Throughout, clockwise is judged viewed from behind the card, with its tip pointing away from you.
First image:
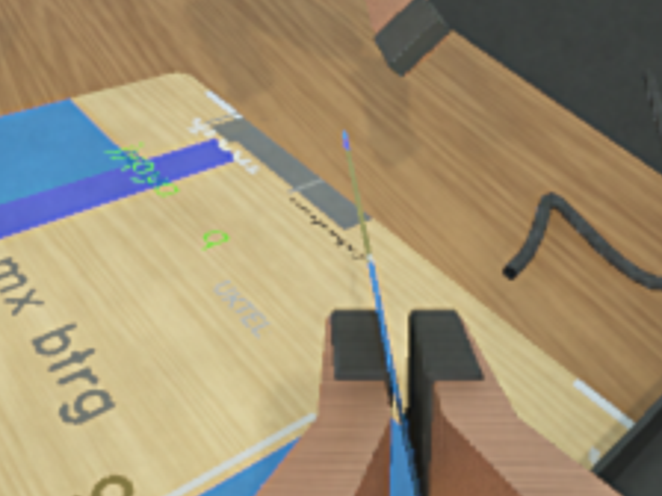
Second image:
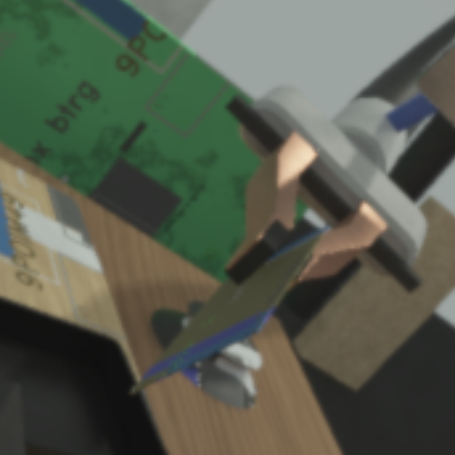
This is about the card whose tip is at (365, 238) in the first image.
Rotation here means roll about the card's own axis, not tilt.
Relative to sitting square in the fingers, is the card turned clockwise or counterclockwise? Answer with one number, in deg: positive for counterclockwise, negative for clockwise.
+12

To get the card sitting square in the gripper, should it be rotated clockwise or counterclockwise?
Clockwise
